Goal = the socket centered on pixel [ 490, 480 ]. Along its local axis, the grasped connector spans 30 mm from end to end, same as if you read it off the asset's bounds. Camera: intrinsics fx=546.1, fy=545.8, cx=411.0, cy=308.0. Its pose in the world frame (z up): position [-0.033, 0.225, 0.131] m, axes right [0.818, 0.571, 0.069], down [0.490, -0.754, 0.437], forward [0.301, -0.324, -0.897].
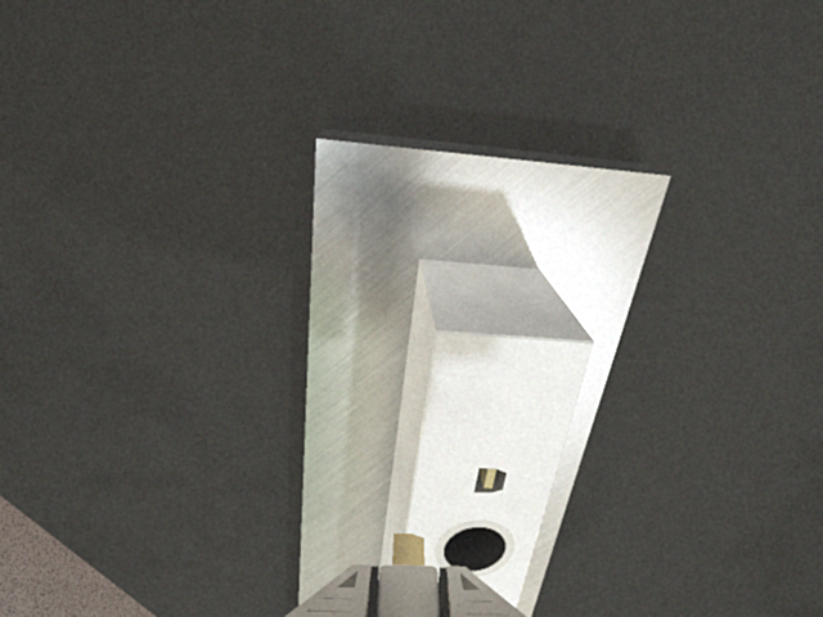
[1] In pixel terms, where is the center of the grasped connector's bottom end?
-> (408, 546)
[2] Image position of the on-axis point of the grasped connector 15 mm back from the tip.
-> (408, 596)
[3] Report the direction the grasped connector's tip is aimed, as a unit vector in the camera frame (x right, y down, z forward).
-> [0.00, -0.29, 0.96]
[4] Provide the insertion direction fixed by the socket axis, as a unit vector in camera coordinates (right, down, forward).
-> [-0.07, -0.44, 0.90]
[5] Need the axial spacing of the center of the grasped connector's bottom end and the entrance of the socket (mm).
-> 12 mm
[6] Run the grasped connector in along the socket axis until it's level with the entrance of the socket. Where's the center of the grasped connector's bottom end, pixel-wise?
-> (405, 507)
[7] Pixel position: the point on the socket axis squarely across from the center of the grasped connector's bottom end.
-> (501, 518)
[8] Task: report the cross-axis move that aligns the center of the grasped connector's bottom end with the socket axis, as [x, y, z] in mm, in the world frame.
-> [13.7, 18.8, 0.0]
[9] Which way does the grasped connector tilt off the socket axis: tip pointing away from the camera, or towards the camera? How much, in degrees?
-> away, 10°
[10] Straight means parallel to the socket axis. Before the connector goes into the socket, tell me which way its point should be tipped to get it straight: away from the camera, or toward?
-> Toward
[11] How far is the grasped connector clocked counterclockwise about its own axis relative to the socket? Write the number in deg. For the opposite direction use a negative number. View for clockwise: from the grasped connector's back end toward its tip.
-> +5
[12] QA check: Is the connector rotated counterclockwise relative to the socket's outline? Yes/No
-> Yes
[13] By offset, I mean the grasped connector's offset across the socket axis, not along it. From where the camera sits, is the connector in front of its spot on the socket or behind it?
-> behind
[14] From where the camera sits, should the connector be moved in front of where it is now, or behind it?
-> in front
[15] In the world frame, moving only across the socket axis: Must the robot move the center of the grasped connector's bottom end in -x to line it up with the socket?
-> no
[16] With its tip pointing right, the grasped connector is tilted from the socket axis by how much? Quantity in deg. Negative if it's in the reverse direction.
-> +2
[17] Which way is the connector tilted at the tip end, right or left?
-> Right
